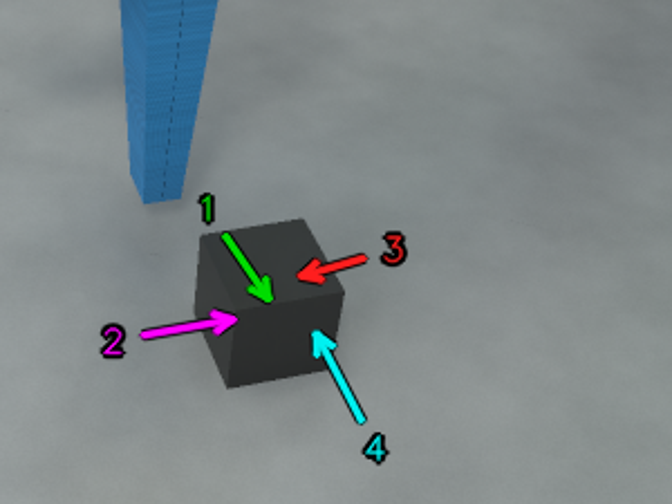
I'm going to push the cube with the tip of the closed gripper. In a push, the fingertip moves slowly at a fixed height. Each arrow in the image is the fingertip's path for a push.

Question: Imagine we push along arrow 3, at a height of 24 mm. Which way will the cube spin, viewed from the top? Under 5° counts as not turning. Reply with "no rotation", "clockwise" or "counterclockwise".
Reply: no rotation
